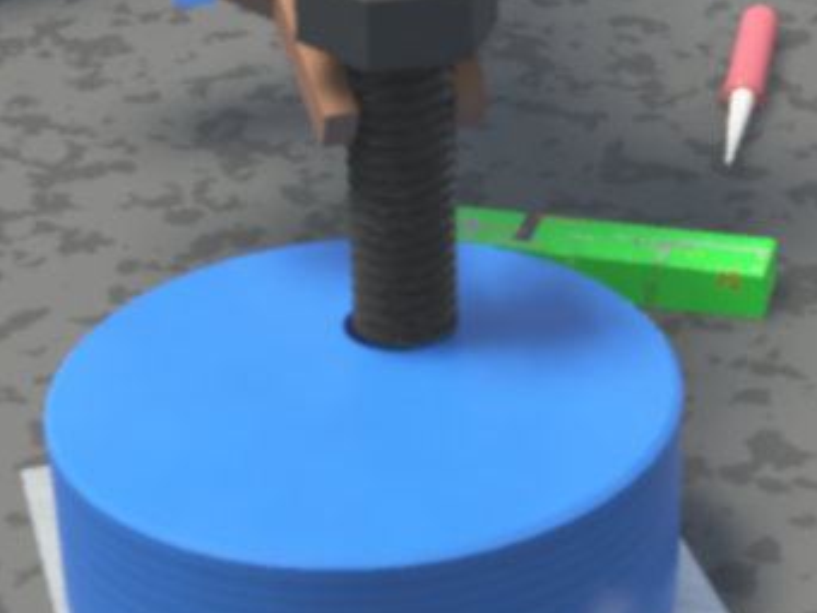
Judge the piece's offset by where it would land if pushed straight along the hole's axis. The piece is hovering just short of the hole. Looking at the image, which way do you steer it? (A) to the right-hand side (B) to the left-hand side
B

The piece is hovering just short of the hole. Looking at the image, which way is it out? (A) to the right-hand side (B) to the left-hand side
A

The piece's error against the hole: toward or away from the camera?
Toward

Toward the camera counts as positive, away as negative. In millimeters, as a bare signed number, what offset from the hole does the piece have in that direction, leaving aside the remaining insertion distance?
3

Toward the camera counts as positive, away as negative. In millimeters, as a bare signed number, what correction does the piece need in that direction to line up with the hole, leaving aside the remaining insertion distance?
-3
